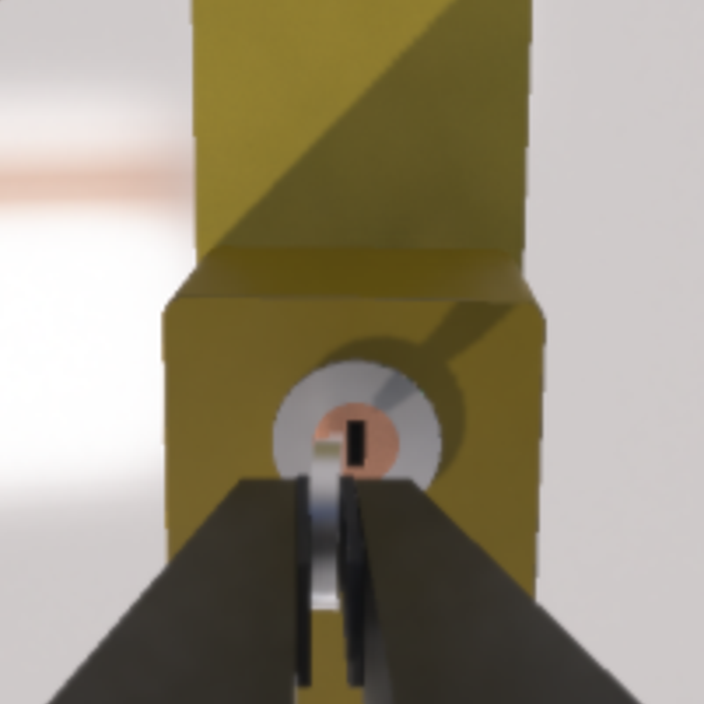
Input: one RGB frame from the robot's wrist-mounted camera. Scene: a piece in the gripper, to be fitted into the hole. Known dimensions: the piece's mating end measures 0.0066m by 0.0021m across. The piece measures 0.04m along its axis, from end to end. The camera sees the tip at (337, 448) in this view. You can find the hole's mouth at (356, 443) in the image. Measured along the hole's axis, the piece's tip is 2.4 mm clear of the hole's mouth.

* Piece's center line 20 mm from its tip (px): (331, 494)
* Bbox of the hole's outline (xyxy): [347, 420, 365, 467]
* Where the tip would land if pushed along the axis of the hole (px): (338, 443)
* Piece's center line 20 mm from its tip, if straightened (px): (331, 500)

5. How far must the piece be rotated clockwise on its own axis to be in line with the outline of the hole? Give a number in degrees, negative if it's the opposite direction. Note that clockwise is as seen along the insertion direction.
0

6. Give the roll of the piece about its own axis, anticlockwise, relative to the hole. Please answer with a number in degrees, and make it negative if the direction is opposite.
0

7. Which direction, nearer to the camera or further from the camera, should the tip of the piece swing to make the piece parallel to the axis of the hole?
Nearer

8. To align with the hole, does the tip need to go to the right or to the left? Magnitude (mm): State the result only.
2.7 mm right
